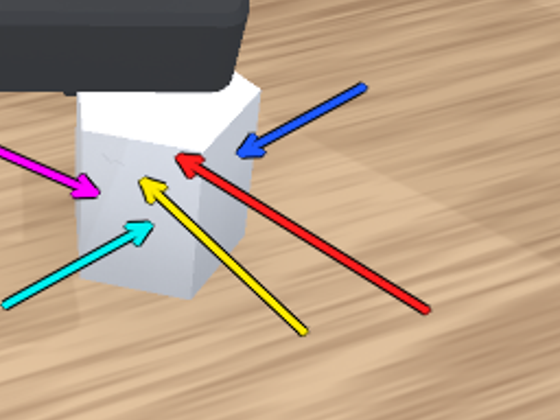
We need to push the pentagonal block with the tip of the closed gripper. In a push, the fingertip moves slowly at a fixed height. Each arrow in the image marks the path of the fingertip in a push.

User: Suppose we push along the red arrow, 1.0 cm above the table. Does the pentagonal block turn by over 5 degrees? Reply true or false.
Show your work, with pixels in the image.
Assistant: The push goes from [426, 310] to [180, 158].
In the image, it goes mostly left.
The center of mass is at [156, 167]. Projected to the push's height, it's at [154, 204].
The push's line passes above the center of mass.
Pushing left, above the center of mass, turns it counterclockwise.
Answer: true
